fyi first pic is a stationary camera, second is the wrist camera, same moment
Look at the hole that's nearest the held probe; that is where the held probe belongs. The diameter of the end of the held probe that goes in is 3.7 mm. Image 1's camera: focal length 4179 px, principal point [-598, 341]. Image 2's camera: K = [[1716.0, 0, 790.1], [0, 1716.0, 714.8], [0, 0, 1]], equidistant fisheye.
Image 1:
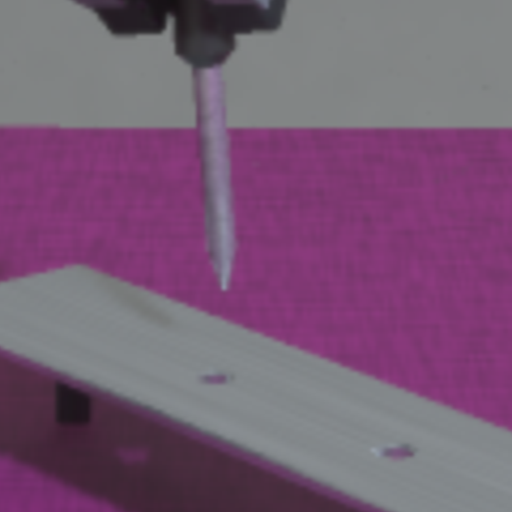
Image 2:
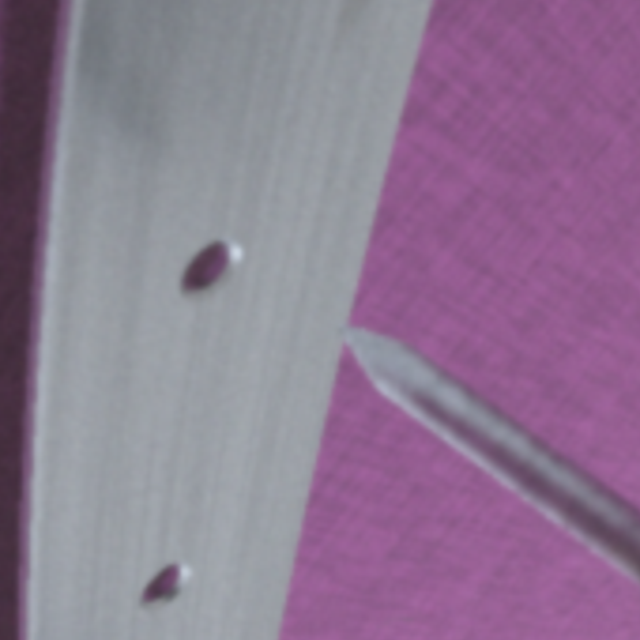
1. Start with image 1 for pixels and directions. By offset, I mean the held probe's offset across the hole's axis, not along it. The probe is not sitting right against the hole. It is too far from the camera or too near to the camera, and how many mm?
Too far from the camera, by 3.1 mm.
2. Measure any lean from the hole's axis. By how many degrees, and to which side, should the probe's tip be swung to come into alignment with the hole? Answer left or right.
5 degrees, left
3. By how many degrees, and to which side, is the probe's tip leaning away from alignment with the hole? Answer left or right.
5 degrees, right
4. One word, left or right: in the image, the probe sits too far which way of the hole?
right
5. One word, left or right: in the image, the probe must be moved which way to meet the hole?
left
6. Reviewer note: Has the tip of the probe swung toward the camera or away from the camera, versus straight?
The tip has swung 6° toward the camera.
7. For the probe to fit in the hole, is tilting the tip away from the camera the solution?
Yes
